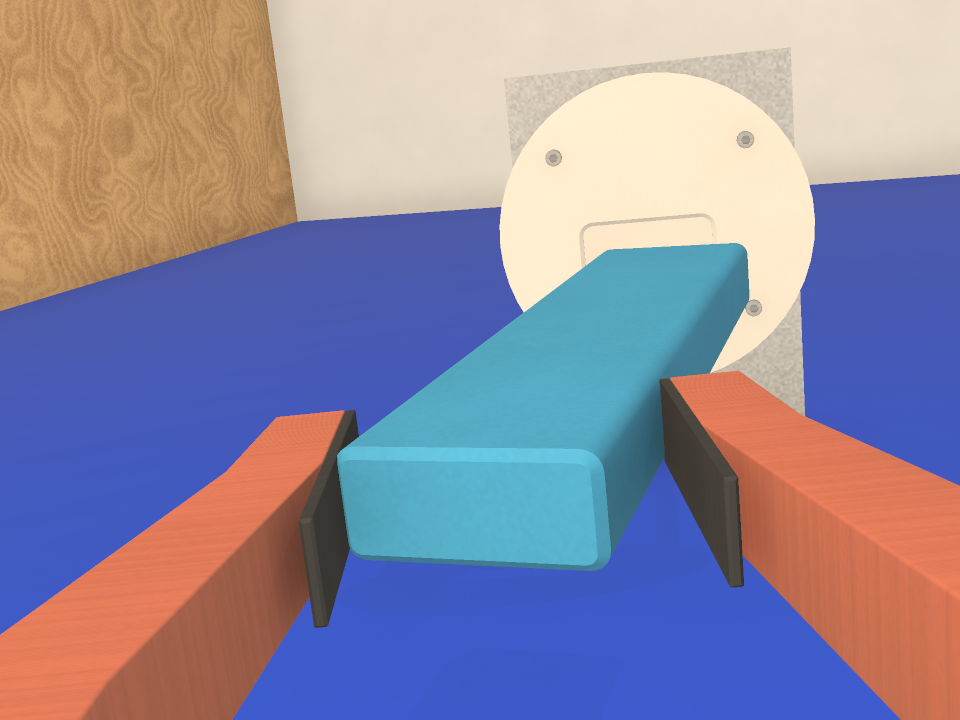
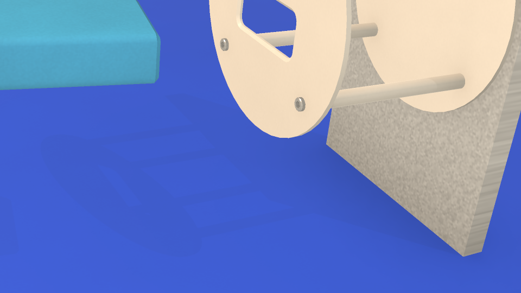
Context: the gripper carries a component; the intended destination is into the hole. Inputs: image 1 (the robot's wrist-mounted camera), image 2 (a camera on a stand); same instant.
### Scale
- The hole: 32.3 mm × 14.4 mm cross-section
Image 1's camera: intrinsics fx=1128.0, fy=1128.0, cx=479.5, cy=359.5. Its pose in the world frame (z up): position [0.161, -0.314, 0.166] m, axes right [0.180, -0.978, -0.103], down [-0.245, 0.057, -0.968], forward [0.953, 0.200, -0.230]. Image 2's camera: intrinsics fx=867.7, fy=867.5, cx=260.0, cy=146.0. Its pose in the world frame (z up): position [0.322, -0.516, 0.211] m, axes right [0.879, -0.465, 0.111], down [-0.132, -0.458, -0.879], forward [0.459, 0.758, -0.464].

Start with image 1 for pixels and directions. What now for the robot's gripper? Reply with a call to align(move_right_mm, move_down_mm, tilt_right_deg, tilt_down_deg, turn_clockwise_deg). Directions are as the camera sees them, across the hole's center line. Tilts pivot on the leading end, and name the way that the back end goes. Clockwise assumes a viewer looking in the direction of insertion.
align(-5.9, 0.3, 11, -2, 0)
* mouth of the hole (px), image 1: (648, 250)
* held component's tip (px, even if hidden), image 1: (674, 277)
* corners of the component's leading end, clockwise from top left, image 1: (606, 254), (742, 247), (744, 301), (610, 305)
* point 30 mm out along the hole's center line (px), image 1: (647, 269)
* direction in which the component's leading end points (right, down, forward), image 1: [0.33, -0.26, 0.91]
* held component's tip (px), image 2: (147, 38)
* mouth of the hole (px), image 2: (264, 19)
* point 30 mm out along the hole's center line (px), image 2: (174, 27)
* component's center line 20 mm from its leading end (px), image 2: (73, 40)
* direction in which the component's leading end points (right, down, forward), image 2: [0.94, -0.07, 0.33]
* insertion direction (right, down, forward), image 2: [0.86, -0.15, 0.48]
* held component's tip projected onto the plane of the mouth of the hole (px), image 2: (274, 26)
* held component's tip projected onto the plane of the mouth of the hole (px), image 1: (671, 249)
